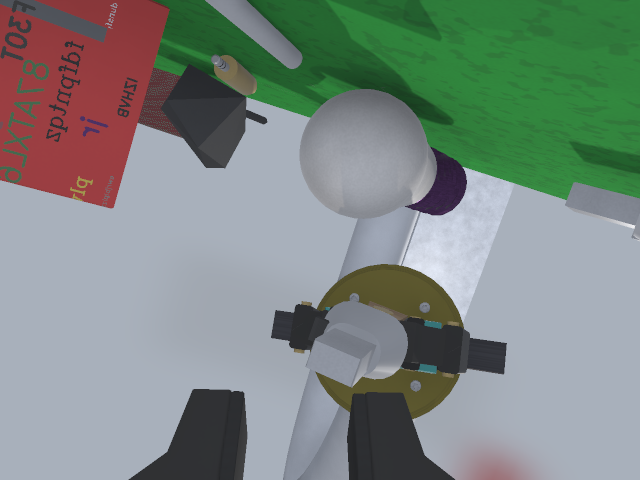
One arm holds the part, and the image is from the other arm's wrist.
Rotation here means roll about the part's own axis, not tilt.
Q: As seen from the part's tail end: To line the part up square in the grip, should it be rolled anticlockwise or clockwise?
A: clockwise
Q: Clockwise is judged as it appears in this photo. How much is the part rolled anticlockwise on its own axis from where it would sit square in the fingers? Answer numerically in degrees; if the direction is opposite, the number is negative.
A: -14
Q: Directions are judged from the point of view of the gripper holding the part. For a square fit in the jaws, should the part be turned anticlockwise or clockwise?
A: clockwise
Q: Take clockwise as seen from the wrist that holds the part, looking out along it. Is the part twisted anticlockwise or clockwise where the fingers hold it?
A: anticlockwise
